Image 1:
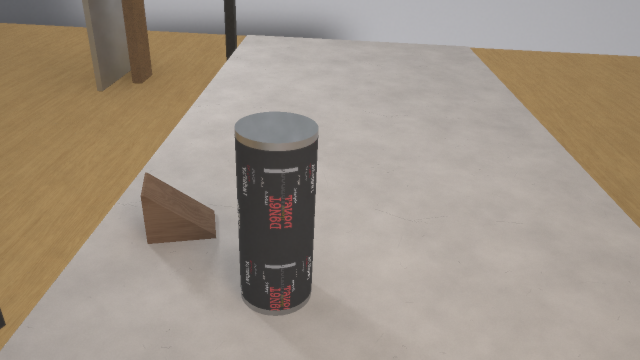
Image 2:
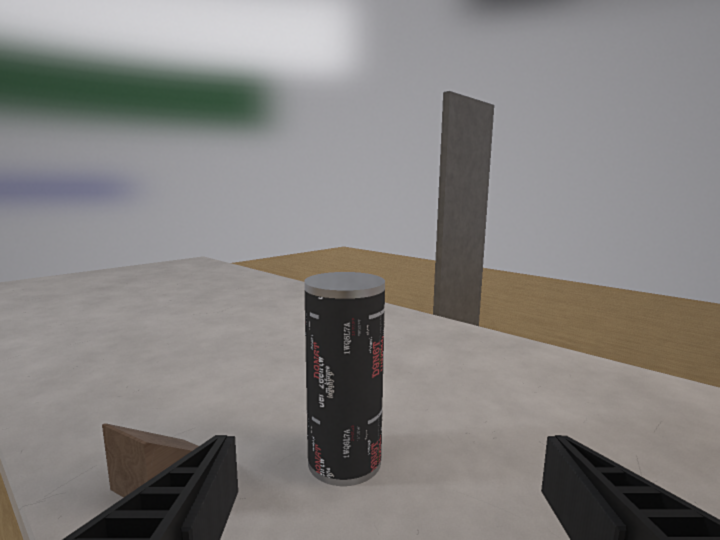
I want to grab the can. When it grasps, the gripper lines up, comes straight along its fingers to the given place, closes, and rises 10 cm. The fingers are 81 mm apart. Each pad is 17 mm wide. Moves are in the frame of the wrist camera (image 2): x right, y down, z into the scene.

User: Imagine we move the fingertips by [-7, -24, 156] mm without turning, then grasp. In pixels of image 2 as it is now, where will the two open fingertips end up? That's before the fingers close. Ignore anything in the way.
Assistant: [298, 311] and [425, 312]

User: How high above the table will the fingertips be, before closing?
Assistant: 116 mm

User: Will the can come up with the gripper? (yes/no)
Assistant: no

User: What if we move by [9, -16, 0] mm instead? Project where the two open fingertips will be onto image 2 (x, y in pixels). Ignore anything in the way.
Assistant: [272, 402] and [577, 402]

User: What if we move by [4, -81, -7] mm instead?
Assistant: [244, 150] and [570, 153]

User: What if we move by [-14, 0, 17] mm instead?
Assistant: [207, 438] and [474, 438]

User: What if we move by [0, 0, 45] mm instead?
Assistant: [273, 406] and [490, 407]
